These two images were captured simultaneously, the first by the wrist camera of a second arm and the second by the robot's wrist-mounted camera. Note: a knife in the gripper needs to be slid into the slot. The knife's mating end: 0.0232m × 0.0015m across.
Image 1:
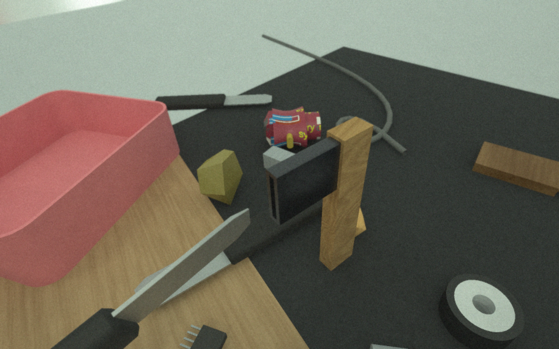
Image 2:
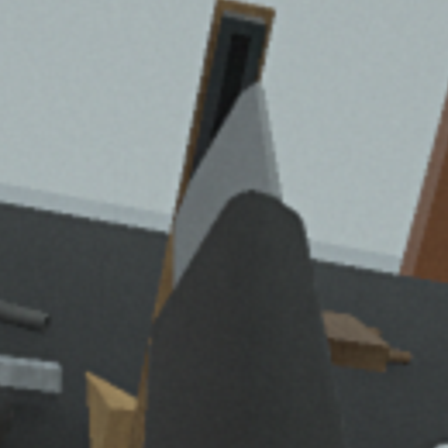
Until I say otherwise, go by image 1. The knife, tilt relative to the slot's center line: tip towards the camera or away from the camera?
towards
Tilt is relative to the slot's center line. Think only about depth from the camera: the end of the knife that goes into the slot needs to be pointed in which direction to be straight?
Away from the camera
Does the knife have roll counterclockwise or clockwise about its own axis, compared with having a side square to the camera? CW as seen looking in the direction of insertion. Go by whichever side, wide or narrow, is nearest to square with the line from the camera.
counterclockwise
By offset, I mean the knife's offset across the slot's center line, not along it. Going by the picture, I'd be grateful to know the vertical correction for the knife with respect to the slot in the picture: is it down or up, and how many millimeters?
Up, 1.2 mm
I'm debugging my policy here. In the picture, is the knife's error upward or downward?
Downward
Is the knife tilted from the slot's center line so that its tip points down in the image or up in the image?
up
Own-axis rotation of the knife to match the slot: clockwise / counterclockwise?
counterclockwise
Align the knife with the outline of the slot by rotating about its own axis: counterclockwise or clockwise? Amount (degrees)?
19° counterclockwise
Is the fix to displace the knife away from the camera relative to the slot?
No
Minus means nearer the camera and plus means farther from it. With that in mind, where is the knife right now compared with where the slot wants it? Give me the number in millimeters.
+2.3 mm
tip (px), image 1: (249, 216)
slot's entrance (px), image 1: (273, 199)
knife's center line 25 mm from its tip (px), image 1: (200, 256)
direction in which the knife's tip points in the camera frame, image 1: [0.72, -0.58, 0.38]
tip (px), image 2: (217, 140)
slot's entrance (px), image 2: (224, 117)
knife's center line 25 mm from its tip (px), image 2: (220, 194)
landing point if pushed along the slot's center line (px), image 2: (218, 132)
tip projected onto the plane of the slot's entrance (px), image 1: (272, 202)
